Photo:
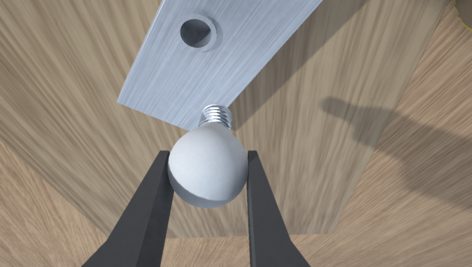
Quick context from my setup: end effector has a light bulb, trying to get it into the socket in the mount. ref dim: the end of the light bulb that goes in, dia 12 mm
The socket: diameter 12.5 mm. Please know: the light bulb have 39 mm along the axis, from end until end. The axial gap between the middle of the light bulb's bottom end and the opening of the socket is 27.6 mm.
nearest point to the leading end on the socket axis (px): (188, 78)
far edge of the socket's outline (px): (195, 47)

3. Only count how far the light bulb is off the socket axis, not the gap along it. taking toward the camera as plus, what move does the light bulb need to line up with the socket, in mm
+16 mm

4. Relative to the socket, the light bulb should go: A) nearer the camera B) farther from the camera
A

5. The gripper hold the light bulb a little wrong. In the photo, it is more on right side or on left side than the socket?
Right side
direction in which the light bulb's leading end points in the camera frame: [0.05, -0.64, 0.77]
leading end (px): (216, 115)
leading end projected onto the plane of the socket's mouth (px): (219, 70)
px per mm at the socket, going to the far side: 2.3

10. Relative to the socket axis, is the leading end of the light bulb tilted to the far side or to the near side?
far side

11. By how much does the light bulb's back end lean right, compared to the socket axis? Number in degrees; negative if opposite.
-4

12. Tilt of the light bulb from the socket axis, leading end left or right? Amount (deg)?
right, 4°
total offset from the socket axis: 20 mm
